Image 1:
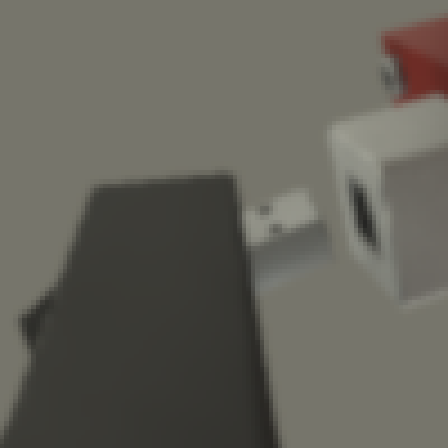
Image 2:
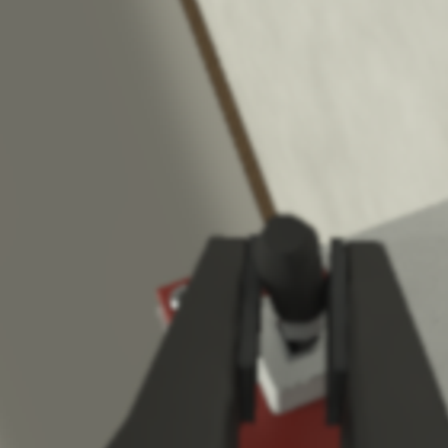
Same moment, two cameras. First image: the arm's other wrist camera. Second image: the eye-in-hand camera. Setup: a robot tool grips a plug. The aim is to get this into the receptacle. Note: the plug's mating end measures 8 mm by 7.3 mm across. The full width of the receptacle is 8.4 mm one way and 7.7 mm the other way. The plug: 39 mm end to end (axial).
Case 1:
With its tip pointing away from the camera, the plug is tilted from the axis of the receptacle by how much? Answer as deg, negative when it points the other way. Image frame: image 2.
3.2
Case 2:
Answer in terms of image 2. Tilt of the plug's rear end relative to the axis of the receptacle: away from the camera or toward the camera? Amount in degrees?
Toward, 3.2 degrees
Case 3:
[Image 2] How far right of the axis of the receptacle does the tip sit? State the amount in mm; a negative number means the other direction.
0.7
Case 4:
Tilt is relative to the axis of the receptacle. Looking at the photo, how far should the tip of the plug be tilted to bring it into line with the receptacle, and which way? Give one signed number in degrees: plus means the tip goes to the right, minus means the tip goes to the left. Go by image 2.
-5.9°
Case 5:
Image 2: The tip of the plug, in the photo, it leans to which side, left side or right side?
right
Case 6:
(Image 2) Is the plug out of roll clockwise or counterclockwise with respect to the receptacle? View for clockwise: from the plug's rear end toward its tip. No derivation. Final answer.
Clockwise
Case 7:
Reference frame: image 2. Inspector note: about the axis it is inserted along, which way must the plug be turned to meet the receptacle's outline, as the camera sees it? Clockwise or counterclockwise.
counterclockwise
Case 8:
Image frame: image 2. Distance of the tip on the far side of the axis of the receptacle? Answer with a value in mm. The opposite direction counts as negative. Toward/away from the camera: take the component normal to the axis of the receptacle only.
0.4
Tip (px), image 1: [317, 221]
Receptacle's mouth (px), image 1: [363, 214]
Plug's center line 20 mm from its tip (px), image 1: [170, 284]
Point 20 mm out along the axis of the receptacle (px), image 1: [212, 259]
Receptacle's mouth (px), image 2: [299, 332]
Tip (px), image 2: [304, 319]
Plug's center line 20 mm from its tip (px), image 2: [295, 281]
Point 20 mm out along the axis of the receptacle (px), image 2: [302, 291]
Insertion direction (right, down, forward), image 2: [0.03, 0.43, 0.90]
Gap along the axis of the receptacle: 6.0 mm
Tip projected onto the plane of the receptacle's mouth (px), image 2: [303, 330]
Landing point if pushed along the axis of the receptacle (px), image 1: [361, 207]
